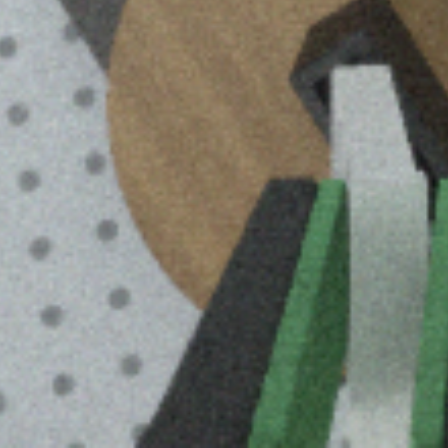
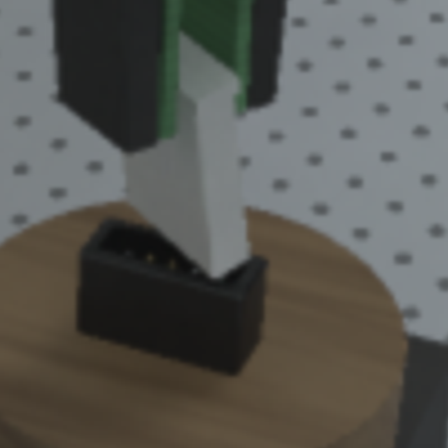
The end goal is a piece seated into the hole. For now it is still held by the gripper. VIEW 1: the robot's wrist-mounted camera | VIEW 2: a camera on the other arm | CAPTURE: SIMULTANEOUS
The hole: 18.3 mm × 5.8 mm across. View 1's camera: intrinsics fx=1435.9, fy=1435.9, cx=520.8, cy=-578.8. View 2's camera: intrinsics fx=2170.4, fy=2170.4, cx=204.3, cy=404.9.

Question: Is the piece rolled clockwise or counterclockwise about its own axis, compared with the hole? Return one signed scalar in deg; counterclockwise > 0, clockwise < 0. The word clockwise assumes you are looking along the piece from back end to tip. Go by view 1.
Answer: -32

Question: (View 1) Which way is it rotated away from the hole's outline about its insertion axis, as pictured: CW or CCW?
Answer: CW

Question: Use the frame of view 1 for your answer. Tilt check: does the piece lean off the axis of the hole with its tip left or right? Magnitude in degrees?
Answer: Left, 10°

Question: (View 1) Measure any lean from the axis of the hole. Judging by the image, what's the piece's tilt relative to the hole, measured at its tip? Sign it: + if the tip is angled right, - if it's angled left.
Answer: -10°

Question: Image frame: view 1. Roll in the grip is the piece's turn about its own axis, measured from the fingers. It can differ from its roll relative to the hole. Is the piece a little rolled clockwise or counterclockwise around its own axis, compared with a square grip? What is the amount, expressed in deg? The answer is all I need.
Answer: 0°

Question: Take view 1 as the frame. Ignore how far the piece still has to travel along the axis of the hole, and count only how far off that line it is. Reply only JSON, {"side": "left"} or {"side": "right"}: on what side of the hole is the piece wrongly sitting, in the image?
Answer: {"side": "left"}

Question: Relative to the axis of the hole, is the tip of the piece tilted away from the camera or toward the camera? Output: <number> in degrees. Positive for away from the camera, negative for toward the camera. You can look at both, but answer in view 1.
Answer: 6

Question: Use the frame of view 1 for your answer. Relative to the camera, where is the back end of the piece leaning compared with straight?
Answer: Toward the camera
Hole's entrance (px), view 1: x=384, y=148
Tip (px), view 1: x=360, y=161
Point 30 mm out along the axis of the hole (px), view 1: x=342, y=333
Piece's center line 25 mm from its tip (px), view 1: x=385, y=295
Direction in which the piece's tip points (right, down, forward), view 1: [-0.19, 0.08, 0.98]
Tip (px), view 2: x=187, y=230
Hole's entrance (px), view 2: x=173, y=254
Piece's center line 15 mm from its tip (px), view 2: x=176, y=137
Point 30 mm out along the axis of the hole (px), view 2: x=183, y=37
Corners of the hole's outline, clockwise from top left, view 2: x=113, y=224, x=251, y=260, x=234, y=285, x=95, y=248
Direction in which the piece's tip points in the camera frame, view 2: [0.08, 0.66, 0.75]
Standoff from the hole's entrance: 3 mm
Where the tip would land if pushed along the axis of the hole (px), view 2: x=186, y=250
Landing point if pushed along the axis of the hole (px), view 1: x=363, y=146

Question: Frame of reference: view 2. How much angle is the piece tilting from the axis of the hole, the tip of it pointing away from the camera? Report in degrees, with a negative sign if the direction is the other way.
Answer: 9

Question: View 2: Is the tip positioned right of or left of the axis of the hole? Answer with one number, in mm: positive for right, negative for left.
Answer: 2

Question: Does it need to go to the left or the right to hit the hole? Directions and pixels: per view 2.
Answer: left
